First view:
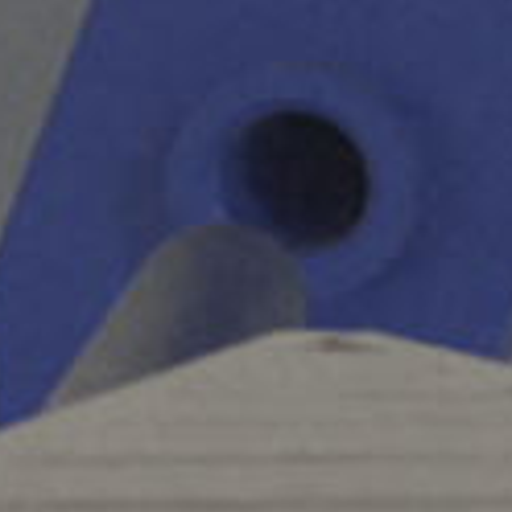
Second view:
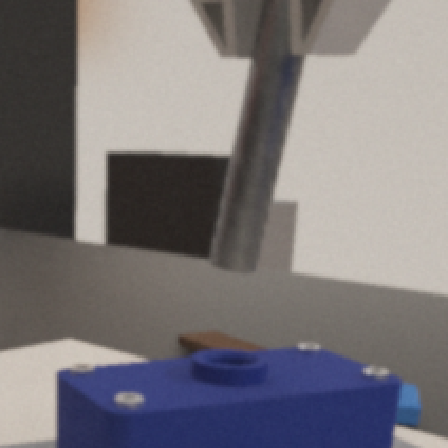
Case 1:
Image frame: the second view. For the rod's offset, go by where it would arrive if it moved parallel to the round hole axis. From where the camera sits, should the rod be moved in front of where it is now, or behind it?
behind
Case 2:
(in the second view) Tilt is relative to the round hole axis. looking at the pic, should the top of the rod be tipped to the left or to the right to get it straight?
left
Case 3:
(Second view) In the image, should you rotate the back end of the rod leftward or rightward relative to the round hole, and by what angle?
Leftward, 8.2°
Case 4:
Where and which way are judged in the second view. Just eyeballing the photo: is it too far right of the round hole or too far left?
It's too far left.
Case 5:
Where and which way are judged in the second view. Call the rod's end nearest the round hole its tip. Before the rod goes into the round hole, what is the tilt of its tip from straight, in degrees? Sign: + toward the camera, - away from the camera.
-6.3°
